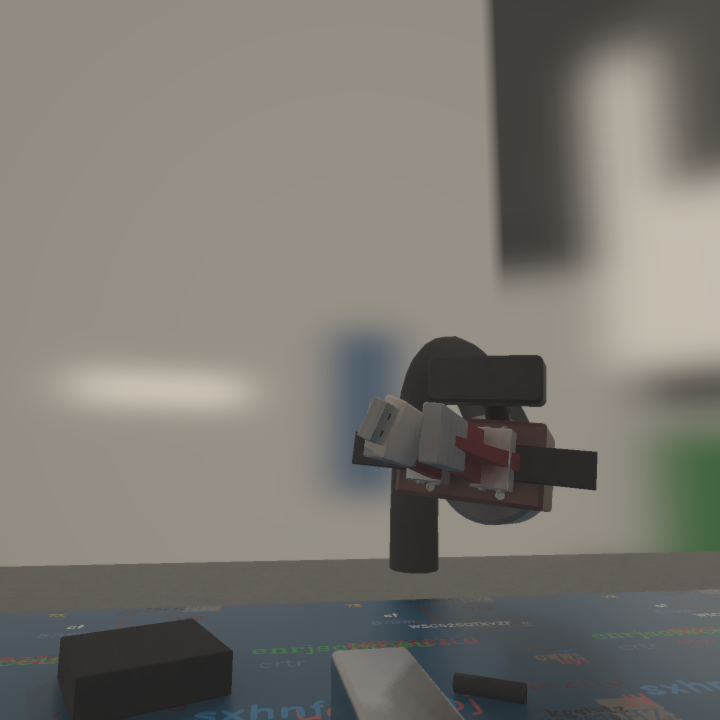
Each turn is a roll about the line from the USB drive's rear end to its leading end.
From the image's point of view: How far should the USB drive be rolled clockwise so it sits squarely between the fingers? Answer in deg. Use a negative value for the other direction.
-19.2
